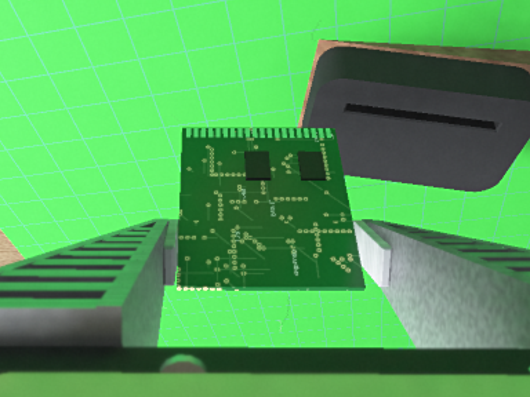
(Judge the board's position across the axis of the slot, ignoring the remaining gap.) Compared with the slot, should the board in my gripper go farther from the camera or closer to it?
It should go farther from the camera.
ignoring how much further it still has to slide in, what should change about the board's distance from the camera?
make it farther
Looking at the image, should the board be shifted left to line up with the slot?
No
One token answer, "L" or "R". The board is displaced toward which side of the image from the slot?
L
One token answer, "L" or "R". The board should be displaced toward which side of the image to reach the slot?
R
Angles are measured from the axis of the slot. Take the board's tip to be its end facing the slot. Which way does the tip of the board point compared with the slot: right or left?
Left
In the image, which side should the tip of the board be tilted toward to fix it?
Right
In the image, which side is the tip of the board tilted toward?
Left
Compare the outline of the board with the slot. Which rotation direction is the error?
Counterclockwise
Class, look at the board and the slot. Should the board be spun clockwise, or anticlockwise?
clockwise
